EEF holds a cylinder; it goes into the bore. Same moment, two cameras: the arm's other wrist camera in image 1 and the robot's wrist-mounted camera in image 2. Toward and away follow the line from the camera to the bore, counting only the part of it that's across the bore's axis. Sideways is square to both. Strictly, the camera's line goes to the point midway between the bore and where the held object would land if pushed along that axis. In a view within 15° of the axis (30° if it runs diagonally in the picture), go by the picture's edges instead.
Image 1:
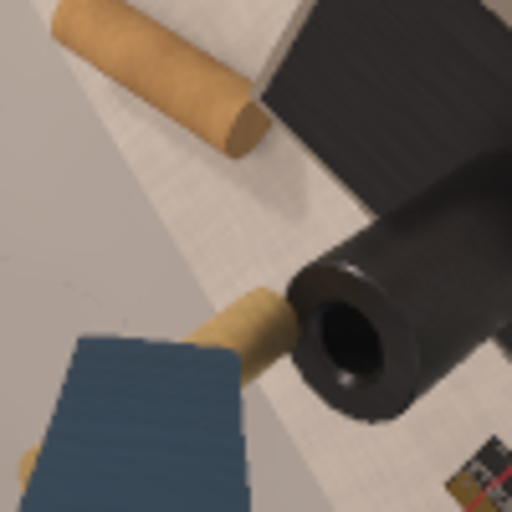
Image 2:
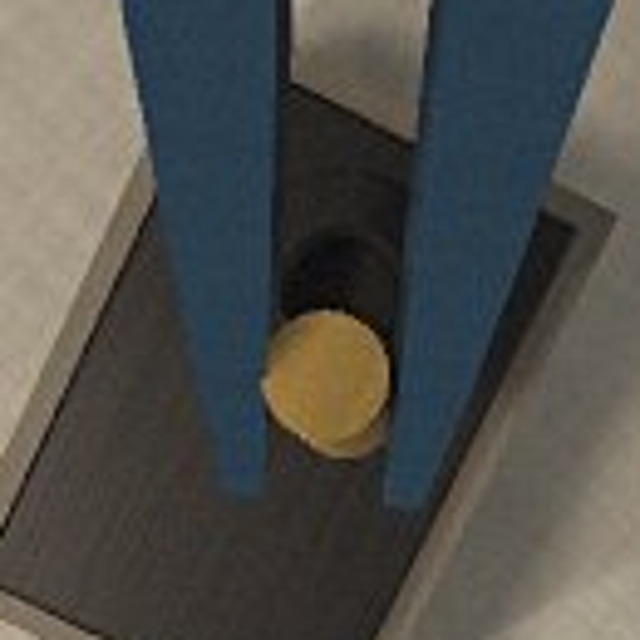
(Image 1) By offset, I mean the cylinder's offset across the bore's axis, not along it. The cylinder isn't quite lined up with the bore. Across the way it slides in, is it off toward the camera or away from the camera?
away
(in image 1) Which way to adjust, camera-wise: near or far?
Near.
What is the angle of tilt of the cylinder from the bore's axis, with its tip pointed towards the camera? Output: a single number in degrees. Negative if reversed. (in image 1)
-4
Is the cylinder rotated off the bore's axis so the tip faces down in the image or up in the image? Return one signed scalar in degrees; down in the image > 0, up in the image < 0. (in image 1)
-2
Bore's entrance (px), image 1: (345, 343)
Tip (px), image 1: (269, 321)
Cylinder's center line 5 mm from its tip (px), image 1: (244, 340)
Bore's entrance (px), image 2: (344, 290)
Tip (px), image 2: (345, 406)
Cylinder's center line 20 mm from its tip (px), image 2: (335, 392)
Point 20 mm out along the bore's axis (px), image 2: (341, 282)
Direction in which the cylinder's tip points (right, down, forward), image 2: [0.01, -0.12, 0.99]
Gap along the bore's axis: 2.4 mm
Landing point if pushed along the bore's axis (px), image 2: (345, 406)
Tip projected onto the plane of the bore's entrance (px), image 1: (281, 312)
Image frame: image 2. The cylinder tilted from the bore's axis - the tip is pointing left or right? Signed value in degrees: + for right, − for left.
2
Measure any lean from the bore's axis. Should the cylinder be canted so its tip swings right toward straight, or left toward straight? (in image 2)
Left
